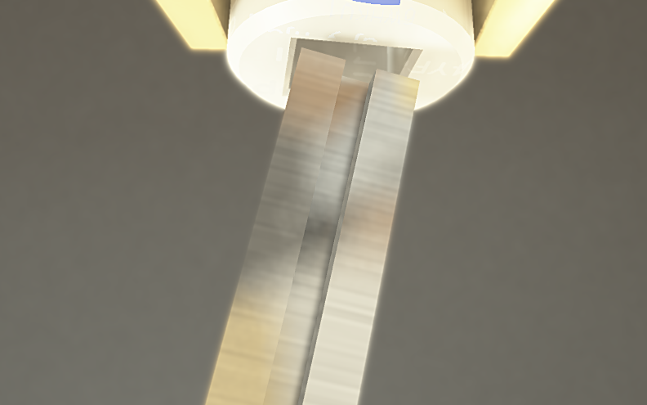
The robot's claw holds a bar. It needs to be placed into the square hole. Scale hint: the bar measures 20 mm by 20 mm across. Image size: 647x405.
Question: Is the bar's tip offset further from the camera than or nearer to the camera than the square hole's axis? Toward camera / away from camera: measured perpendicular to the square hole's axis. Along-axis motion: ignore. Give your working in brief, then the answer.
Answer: Leading end at [350, 90], square hole at [347, 74]
Gap along the axis ≈ 4.9 mm
Pushed straight in, it lands at [350, 65]
Its miss has a component of 9.5 px nearer to the camera
Scale that way ≈ 2.6 px/mm
Offset = 9.5 / 2.6 = 3.7 mm
So: Nearer
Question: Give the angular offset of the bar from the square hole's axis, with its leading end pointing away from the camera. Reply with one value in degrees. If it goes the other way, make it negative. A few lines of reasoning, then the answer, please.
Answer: If it were straight, the bar would be seen about 64° from end-on
It's seen about 63° from end-on
Its back end leans 64 - 63 = 1° nearer to the camera, so its leading end points further from the camera
So: 1
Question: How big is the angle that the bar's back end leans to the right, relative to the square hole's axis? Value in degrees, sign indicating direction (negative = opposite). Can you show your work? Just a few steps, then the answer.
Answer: Leading end at [350, 90]
50 mm back along its center line: [281, 382]
If it were straight, that would be at [347, 389]
The difference has a component of 65.9 px to the left
At about 6.63 px/mm, that's 65.9 / 6.63 = 9.9 mm
Its back end leans asin(9.9 / 50) = 11° that way, so its leading end points to the right
So: -11
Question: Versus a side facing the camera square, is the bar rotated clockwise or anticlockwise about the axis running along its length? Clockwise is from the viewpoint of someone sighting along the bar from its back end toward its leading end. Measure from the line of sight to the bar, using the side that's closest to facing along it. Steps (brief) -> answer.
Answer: Across its leading end, its midline runs from [295, 74] to [403, 104]
Square to the camera, that would run from [295, 77] to [404, 103]
So it's rolled about 5° clockwise
So: Clockwise
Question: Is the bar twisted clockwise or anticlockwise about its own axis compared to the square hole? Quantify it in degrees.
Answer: Clockwise, 1°
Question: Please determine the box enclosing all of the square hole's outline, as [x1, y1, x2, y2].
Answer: [288, 41, 414, 101]
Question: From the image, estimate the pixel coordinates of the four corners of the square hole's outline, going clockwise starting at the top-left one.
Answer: [297, 41], [414, 52], [388, 101], [288, 93]
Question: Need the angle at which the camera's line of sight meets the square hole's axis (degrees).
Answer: 62°
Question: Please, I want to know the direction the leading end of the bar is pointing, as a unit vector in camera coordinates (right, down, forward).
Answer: [0.21, -0.92, 0.33]
